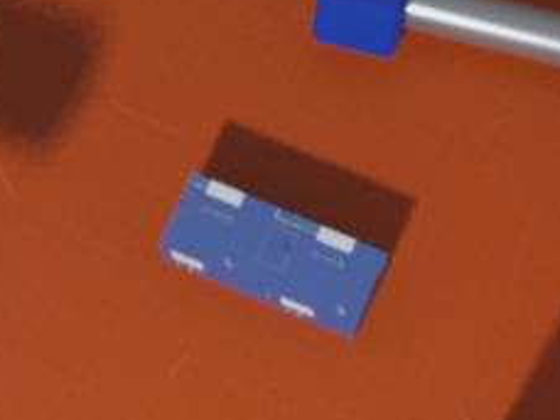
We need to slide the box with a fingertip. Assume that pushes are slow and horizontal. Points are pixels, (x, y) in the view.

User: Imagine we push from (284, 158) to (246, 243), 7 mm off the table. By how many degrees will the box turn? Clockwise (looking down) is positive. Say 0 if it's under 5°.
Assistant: -23
